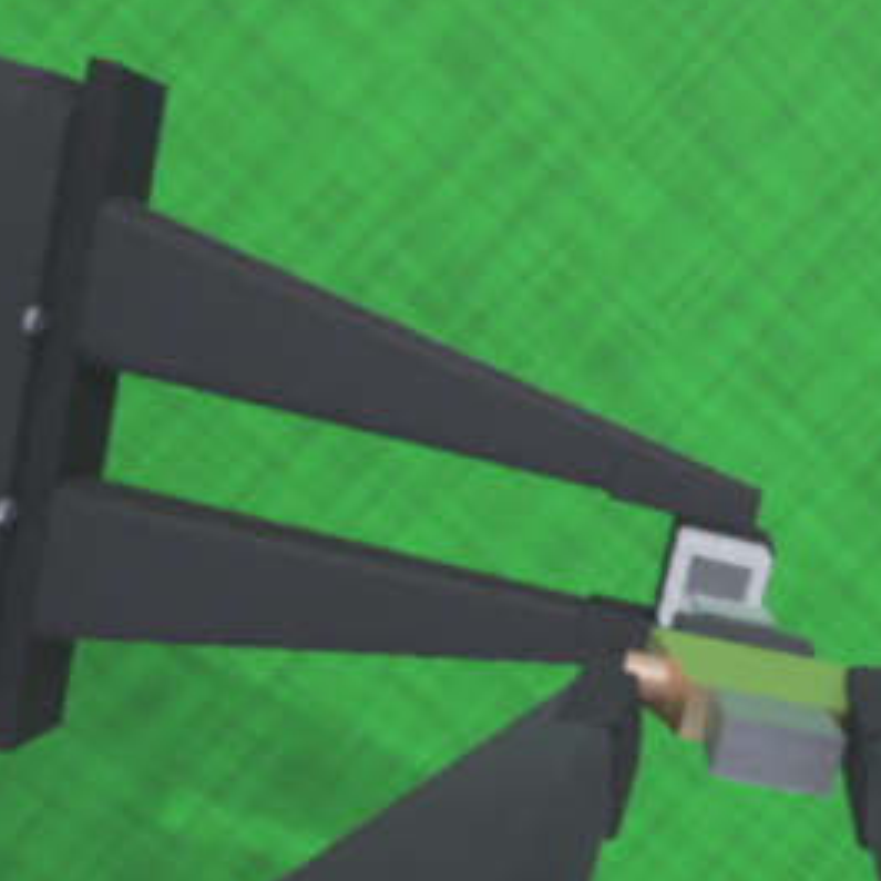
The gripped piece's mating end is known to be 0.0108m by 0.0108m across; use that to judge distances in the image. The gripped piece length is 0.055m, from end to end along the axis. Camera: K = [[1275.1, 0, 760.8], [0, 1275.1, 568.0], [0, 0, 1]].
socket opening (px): (715,591)
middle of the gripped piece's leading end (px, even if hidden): (721,634)
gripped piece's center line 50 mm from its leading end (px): (772,743)
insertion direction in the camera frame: [-0.06, -0.17, 0.98]
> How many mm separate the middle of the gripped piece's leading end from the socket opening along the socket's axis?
Unclear when looking along the axis: probably 17 to 40 mm. A look from the side would settle it.
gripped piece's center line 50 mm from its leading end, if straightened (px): (733,736)
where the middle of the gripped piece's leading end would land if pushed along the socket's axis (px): (715,591)
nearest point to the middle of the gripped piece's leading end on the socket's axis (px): (720,635)
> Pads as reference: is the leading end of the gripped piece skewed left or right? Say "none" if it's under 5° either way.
left
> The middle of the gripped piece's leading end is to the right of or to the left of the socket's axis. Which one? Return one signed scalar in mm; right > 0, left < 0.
0
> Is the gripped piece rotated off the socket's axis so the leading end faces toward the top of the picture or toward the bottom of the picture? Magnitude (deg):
up, 1°
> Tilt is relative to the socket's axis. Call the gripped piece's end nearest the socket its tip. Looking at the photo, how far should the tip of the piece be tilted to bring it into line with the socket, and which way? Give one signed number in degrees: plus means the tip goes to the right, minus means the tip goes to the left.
5°
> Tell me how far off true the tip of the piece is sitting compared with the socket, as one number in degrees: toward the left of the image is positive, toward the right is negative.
5°
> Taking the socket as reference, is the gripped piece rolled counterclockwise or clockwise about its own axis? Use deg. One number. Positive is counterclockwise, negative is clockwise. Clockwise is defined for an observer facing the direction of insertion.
0
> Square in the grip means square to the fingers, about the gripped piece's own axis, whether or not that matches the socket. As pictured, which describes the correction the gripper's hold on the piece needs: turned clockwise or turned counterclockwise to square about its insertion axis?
It needs to be turned counterclockwise.
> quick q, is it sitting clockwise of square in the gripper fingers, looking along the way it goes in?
yes
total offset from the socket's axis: 0 mm
